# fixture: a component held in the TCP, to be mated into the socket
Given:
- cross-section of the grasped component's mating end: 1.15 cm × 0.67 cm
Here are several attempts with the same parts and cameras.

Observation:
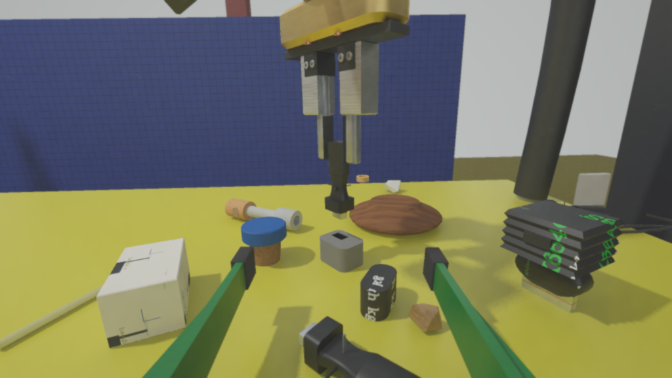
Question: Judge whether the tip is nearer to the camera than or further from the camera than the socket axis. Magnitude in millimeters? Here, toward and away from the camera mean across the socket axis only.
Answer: 0.0 mm
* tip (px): (339,217)
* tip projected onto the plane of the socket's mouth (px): (340,235)
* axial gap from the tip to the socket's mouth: 17.1 mm

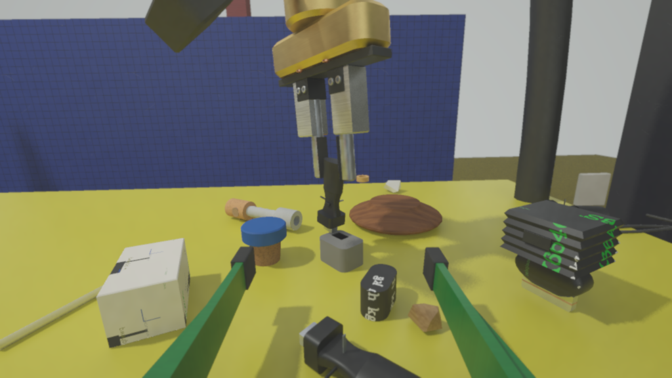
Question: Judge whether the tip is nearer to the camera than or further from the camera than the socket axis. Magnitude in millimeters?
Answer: further, 9.9 mm
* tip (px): (330,230)
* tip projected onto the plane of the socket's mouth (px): (330,231)
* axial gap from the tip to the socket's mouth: 1.5 mm

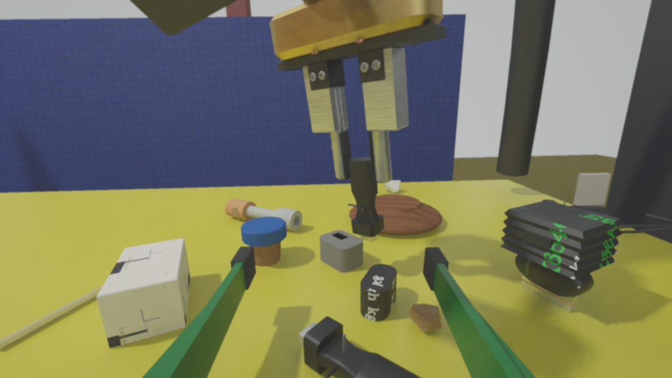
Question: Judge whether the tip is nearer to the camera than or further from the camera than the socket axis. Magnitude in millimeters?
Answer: nearer, 22.5 mm
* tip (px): (369,238)
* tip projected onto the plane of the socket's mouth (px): (369,248)
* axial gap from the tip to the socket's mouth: 7.9 mm

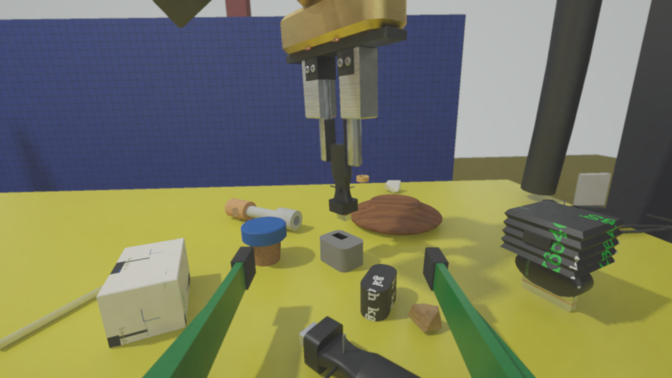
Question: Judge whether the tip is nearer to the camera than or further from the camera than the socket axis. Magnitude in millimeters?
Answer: further, 2.7 mm
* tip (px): (344,218)
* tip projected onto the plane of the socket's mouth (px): (344,234)
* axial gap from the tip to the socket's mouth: 14.6 mm
